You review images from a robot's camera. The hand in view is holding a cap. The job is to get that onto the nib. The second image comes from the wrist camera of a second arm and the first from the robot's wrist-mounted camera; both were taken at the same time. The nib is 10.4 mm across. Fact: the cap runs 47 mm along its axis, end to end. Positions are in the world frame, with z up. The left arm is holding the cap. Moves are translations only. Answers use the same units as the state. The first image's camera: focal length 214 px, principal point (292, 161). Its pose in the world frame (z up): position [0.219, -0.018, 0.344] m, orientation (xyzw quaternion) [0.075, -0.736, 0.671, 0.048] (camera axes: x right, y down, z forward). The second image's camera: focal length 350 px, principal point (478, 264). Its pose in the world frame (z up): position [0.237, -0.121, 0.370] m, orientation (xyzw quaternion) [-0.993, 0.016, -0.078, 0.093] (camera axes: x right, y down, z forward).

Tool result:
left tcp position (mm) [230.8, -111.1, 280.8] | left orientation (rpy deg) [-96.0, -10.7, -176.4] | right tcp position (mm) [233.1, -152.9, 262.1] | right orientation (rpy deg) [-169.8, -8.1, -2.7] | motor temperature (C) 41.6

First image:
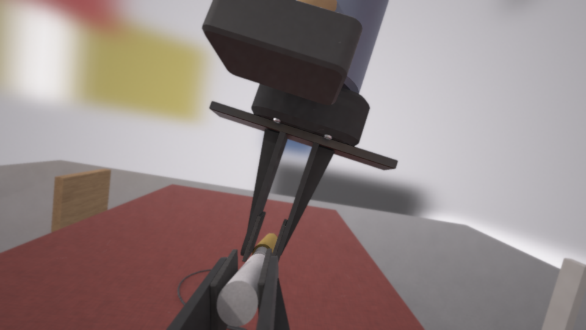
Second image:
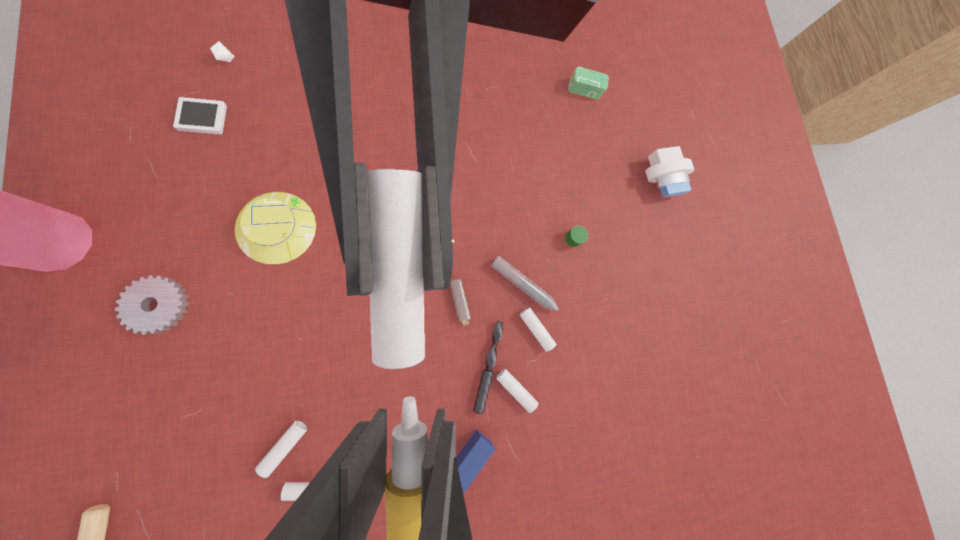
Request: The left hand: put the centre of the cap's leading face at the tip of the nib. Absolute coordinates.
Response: [233.2, -122.3, 276.6]
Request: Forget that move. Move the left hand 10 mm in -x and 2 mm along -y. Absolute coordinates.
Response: [220.8, -113.1, 280.8]
